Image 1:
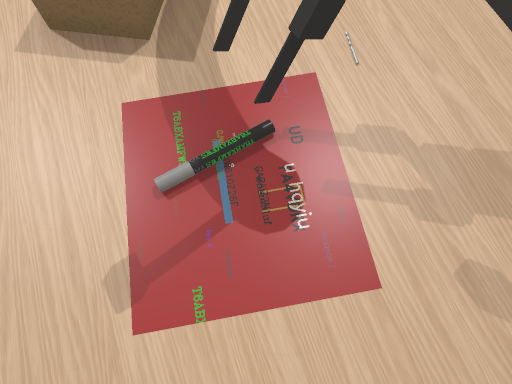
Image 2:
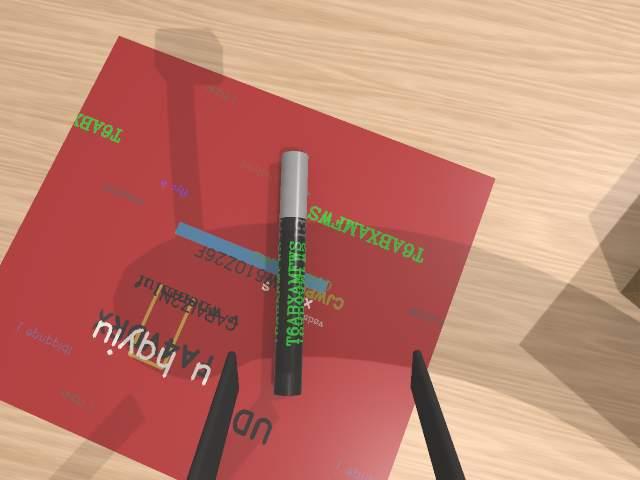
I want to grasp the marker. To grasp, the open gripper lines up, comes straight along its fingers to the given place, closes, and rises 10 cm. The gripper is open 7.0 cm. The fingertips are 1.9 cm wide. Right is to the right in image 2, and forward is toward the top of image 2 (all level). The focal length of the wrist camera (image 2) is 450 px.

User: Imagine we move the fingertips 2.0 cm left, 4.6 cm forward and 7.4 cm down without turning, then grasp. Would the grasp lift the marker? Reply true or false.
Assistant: true

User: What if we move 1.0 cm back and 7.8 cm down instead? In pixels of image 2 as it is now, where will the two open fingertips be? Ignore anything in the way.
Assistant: (263, 370) and (385, 370)

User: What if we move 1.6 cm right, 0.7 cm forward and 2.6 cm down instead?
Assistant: (283, 347) and (434, 346)

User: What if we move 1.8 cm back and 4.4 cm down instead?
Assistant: (253, 396) and (395, 395)

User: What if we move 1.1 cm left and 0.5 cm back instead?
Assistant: (211, 382) and (385, 381)
